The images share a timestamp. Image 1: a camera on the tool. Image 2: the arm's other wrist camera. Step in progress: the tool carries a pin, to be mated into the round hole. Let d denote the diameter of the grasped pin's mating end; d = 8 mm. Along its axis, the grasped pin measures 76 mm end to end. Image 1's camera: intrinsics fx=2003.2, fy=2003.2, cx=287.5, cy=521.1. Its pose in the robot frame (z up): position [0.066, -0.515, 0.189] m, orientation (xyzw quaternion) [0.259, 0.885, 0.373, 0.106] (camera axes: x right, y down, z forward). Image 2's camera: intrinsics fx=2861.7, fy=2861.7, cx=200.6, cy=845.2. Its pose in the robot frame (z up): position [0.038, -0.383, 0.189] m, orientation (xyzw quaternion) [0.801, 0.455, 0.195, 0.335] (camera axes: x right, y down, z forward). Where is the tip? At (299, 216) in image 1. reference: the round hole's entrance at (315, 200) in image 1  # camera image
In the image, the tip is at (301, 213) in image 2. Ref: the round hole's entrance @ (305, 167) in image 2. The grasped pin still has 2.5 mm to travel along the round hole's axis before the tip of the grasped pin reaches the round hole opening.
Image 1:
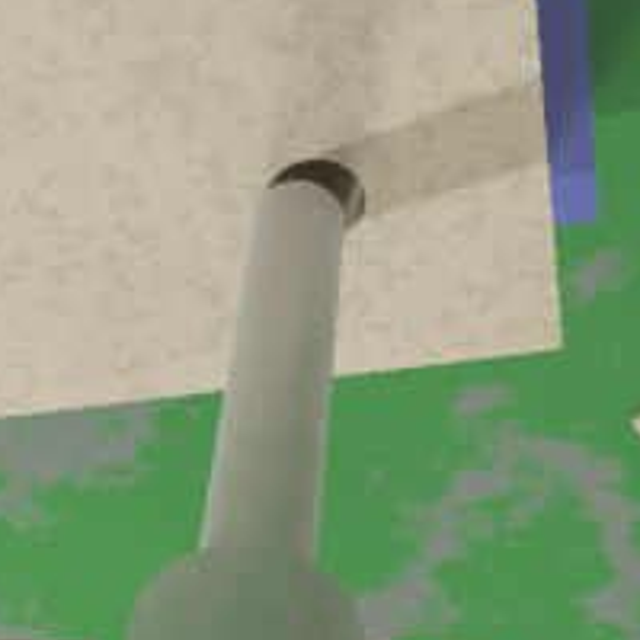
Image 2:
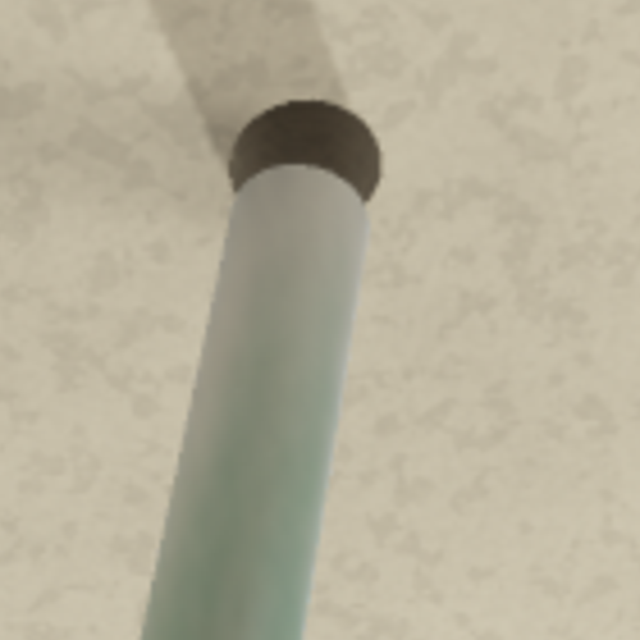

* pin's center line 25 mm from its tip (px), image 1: (280, 374)
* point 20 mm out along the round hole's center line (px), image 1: (319, 349)
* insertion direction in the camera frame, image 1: [-0.01, -0.71, 0.70]
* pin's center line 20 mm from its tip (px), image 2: (258, 443)
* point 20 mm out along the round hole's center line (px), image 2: (317, 375)
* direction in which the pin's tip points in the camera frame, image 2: [0.14, -0.75, 0.64]
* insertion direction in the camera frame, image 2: [-0.01, -0.71, 0.70]
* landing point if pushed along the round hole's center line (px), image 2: (300, 188)
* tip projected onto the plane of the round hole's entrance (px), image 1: (299, 199)
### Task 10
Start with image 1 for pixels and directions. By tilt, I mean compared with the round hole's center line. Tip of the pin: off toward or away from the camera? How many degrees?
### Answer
Away, 8°
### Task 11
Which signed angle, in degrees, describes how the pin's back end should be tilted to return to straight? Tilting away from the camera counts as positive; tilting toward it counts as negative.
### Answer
+8°
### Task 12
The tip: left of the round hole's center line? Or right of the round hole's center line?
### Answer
left
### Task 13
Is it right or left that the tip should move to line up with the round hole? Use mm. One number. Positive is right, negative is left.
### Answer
1.4
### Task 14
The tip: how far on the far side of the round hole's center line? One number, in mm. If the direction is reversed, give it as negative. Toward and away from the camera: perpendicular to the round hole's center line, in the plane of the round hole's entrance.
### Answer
-0.2
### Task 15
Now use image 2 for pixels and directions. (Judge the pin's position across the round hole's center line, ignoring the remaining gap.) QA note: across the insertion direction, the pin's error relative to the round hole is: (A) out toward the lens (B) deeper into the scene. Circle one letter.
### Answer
B
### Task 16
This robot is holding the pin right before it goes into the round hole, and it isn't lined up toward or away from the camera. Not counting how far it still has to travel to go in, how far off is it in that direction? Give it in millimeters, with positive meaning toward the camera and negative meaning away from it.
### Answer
-1.4 mm
